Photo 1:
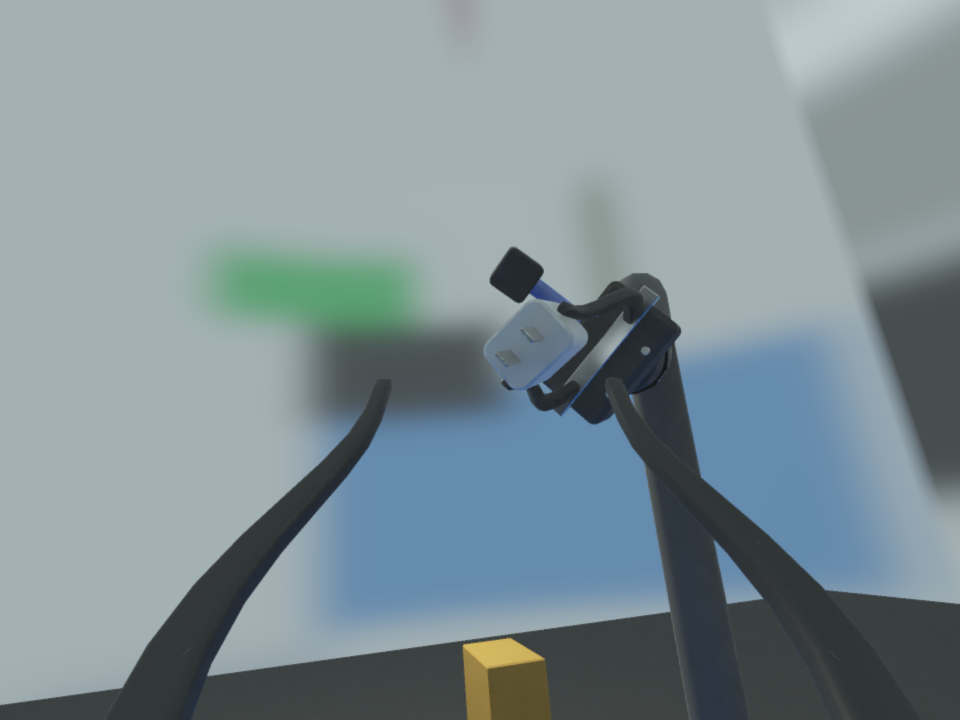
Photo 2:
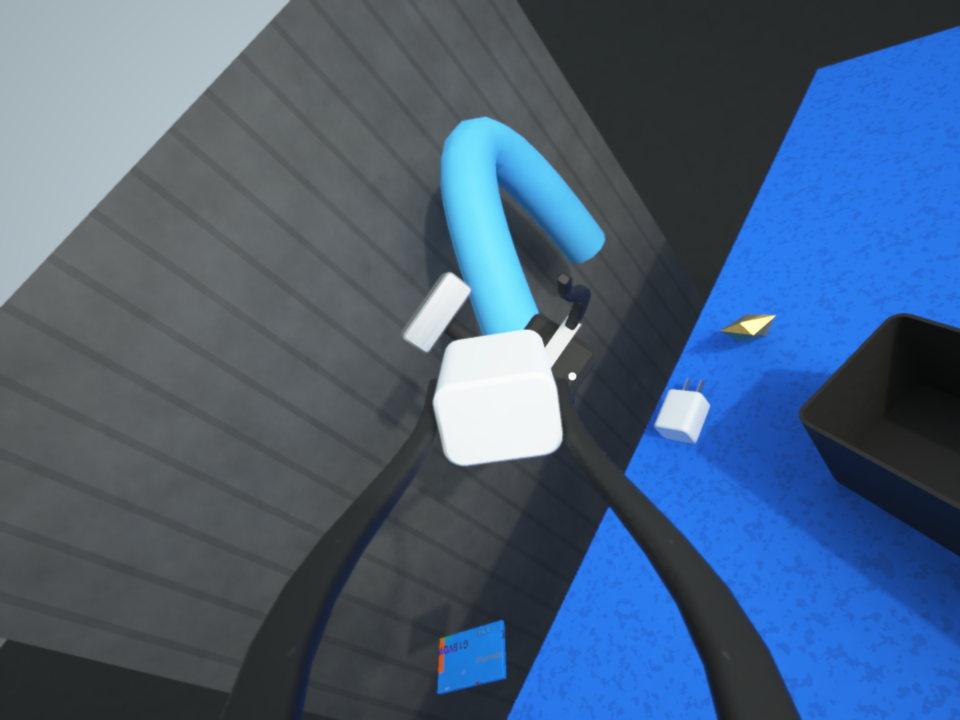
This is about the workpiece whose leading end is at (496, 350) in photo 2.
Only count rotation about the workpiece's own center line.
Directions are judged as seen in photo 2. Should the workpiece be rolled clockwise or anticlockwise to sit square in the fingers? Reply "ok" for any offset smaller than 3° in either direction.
Clockwise
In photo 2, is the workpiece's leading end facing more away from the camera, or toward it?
Away
